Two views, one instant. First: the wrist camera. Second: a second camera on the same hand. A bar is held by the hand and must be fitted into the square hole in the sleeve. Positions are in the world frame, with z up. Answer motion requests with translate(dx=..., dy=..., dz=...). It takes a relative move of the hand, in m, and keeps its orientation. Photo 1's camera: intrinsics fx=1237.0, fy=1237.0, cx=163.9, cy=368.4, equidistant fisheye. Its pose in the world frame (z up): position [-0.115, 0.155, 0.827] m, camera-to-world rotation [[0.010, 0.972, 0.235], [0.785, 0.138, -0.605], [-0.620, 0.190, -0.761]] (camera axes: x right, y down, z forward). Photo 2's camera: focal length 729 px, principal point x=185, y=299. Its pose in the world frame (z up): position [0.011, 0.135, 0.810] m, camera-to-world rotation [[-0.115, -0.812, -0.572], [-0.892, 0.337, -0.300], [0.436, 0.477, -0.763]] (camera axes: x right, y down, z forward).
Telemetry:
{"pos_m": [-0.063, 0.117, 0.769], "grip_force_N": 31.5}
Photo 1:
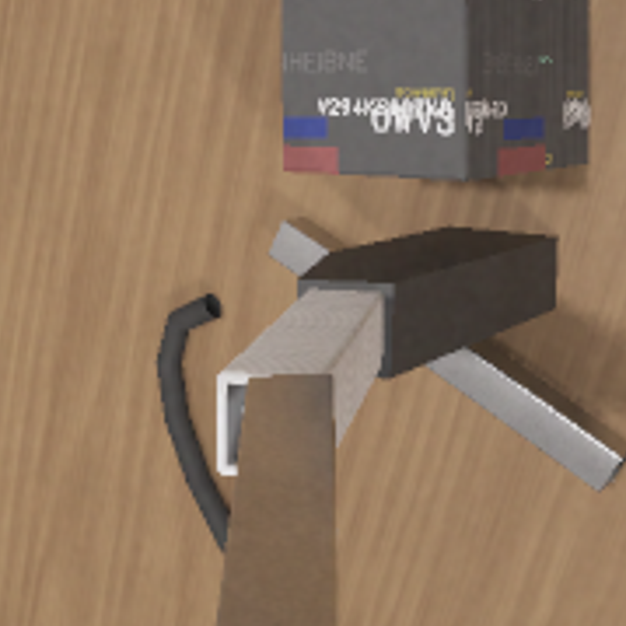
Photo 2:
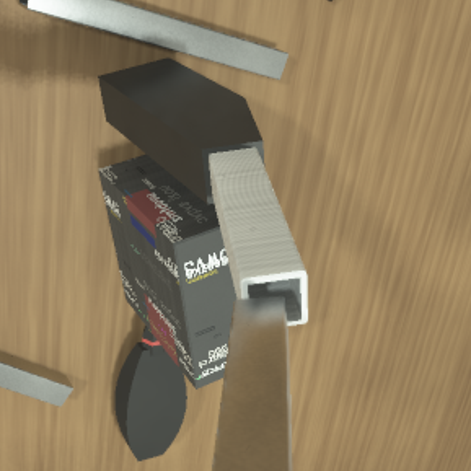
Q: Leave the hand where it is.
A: translate(dx=0.000, dy=0.000, dz=0.000)
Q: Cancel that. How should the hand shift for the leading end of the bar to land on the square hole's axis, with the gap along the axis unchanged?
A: translate(dx=0.003, dy=-0.003, dz=0.001)
